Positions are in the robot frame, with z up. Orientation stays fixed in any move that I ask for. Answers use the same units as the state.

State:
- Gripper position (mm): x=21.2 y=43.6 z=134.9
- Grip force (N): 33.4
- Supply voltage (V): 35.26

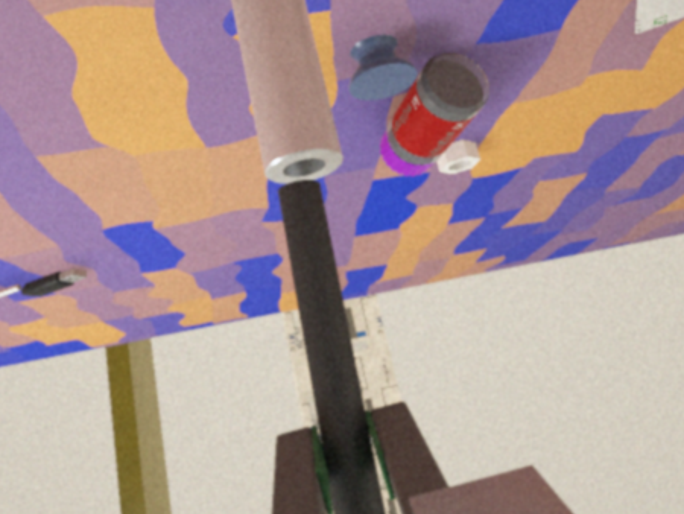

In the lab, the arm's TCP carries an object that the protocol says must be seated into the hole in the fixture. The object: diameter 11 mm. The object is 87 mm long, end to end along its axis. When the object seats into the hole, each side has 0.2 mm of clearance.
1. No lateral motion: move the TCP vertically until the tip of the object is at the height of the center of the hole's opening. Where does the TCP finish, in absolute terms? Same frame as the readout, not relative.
x=21.2 y=43.6 z=129.0
